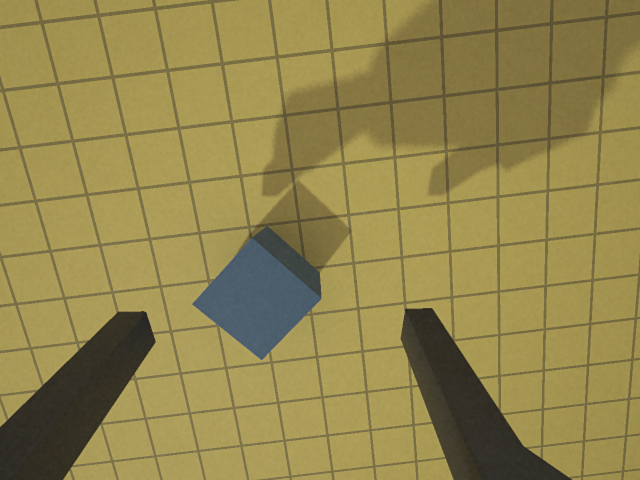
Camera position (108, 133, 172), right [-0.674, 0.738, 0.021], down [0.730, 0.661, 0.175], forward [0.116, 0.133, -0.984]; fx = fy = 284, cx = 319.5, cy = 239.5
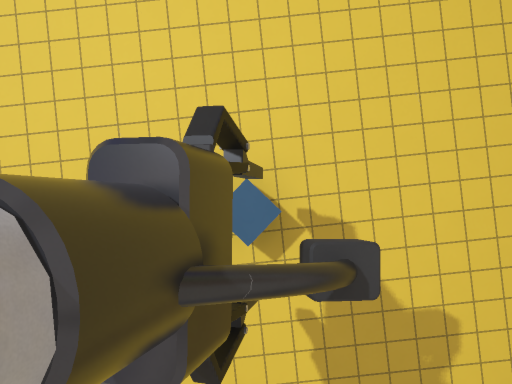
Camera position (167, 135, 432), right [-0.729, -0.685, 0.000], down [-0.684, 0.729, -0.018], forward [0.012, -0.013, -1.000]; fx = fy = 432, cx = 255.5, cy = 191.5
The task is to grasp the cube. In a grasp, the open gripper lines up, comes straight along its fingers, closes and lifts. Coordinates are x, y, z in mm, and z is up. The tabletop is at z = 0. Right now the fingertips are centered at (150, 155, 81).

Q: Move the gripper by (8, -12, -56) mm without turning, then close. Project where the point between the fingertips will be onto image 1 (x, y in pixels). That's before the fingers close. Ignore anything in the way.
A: (264, 272)

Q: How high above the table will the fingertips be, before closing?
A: 25 mm

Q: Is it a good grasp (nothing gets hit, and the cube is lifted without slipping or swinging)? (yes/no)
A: yes
